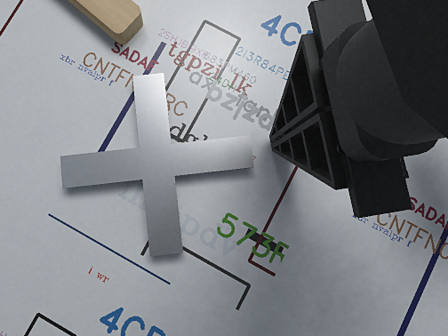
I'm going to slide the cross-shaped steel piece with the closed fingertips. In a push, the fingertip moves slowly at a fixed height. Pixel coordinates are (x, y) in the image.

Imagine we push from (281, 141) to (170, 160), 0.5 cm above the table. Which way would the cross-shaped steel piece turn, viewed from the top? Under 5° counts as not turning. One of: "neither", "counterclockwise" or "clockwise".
neither
